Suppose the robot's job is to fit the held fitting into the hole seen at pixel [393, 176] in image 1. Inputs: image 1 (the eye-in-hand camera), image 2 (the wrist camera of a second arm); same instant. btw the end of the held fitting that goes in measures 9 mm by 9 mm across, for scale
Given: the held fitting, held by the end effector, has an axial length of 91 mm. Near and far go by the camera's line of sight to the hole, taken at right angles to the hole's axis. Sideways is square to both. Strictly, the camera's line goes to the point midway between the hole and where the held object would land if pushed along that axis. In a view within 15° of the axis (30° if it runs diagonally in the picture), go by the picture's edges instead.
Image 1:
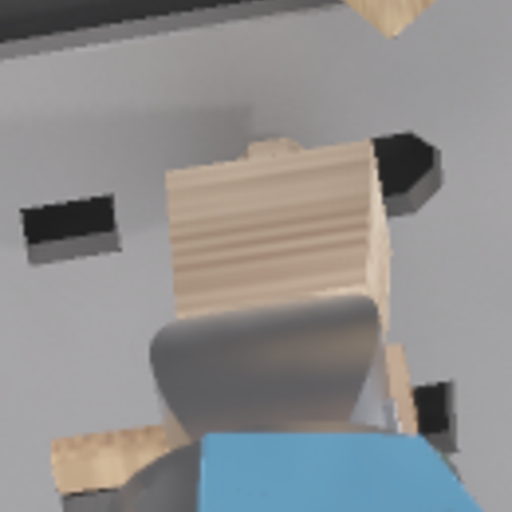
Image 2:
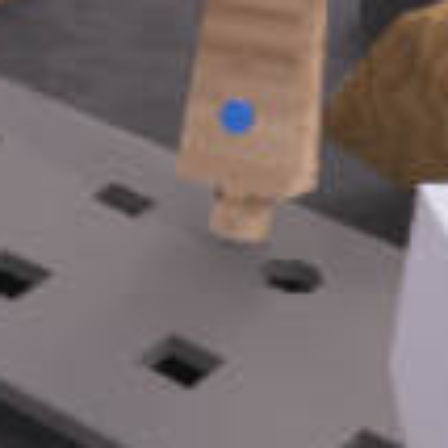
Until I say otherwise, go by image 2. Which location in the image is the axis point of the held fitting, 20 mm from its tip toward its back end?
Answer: [253, 115]
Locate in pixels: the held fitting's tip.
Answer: [239, 233]
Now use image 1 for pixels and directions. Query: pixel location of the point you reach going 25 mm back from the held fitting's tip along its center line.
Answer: [278, 274]
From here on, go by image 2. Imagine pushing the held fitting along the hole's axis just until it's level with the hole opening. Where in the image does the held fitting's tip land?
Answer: [237, 240]
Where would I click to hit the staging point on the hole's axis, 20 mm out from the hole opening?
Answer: [311, 168]
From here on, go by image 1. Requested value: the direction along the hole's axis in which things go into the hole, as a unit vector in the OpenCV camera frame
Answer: [-0.08, -0.49, 0.87]
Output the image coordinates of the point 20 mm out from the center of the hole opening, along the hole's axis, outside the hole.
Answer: [444, 286]
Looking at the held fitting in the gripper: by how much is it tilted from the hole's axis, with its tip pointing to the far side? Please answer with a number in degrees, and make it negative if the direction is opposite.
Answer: +15
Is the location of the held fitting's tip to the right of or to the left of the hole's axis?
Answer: Left
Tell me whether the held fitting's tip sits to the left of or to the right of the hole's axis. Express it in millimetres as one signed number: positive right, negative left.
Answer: -11.0
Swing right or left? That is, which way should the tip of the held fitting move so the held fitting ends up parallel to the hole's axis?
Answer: Left
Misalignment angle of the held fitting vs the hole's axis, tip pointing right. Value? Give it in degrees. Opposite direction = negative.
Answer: +6
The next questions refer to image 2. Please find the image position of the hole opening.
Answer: [291, 275]
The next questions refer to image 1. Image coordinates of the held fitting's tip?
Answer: [277, 179]
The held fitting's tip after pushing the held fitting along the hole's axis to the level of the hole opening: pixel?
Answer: [274, 172]
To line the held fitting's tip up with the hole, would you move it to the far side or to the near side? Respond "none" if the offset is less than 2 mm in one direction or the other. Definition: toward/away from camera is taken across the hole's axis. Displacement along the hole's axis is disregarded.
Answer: Far side
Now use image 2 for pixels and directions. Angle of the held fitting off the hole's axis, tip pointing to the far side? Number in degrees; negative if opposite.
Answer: -16
